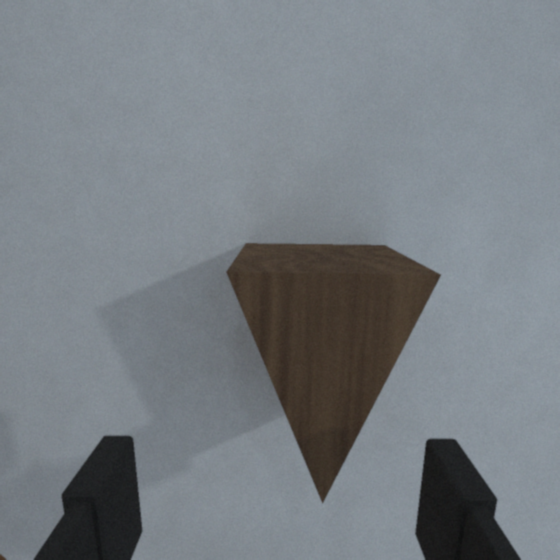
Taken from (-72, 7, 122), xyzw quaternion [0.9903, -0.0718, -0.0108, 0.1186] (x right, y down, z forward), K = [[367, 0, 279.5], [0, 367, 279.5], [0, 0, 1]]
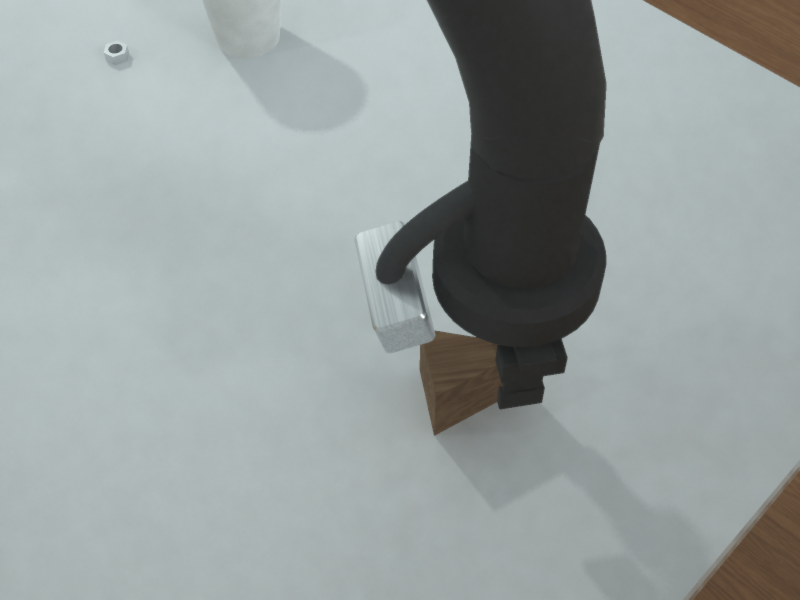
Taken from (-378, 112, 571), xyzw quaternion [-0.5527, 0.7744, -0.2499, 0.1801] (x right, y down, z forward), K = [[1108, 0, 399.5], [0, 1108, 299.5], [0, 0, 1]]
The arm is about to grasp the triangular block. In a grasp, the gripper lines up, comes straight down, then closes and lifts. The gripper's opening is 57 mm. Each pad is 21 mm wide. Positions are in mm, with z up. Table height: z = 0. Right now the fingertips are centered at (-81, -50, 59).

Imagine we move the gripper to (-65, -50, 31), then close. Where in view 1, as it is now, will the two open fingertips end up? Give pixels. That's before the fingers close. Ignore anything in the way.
(234, 398) and (440, 400)

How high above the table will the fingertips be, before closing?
31 mm

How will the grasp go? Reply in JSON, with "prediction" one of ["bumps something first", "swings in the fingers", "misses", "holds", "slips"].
{"prediction": "holds"}
